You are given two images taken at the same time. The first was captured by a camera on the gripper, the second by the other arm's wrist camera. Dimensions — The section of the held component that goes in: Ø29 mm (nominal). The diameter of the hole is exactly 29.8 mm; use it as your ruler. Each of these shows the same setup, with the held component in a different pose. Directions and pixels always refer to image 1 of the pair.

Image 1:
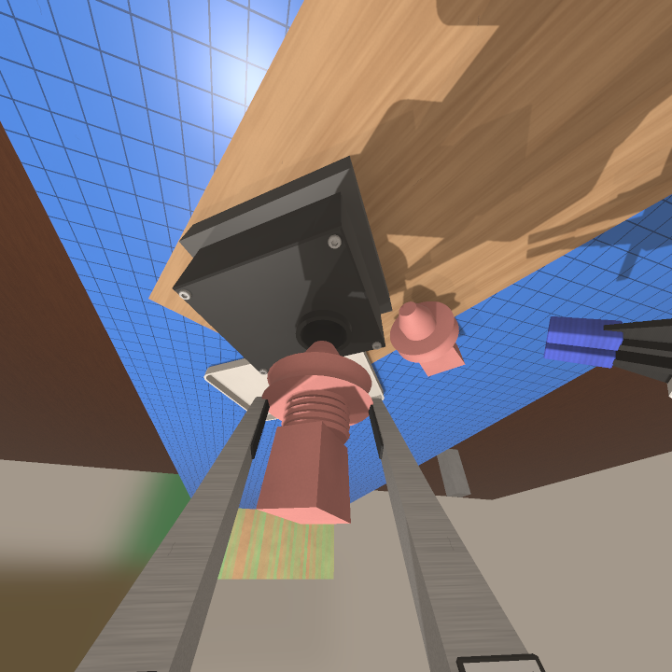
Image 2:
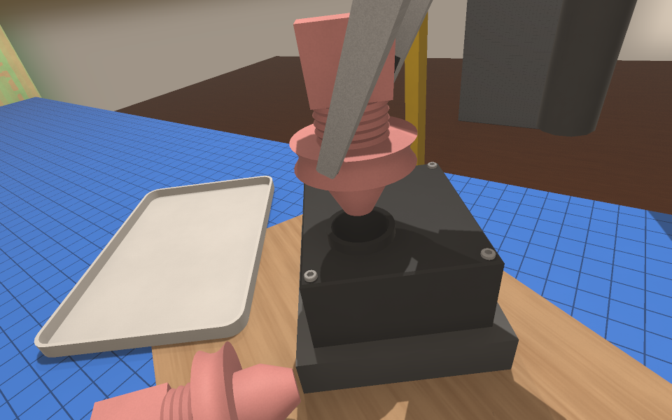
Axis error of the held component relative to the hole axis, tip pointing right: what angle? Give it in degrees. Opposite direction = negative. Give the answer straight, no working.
2
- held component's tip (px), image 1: [322, 348]
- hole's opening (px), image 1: [323, 336]
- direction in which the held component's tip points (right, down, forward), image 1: [0.04, -0.74, 0.68]

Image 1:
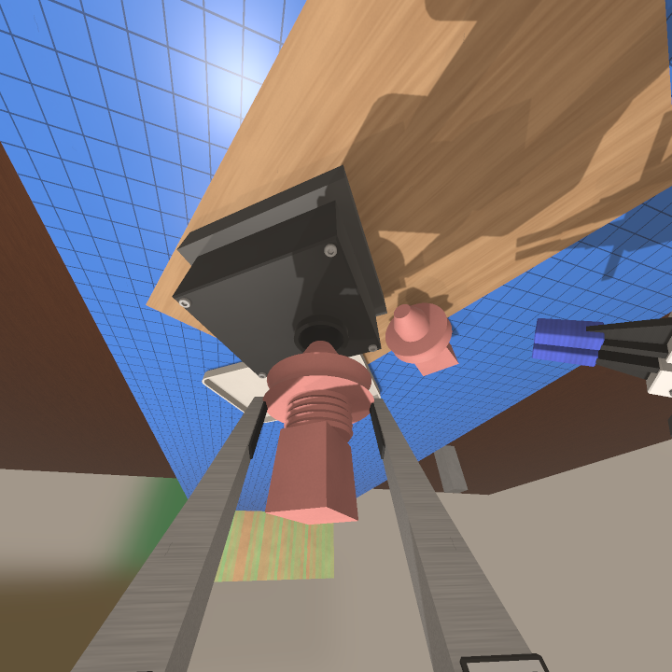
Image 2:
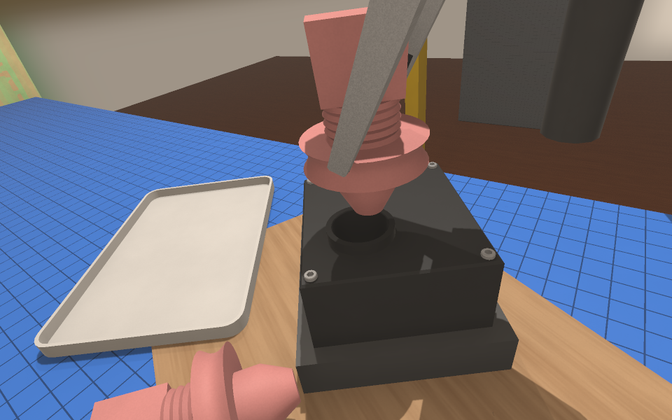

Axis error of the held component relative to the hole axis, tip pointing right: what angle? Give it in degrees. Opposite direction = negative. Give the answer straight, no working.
0

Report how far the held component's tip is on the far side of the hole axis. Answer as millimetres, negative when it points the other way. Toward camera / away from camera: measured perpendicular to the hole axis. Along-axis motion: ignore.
-5
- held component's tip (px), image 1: [320, 348]
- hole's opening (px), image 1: [321, 340]
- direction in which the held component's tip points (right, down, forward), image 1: [-0.02, -0.74, 0.67]
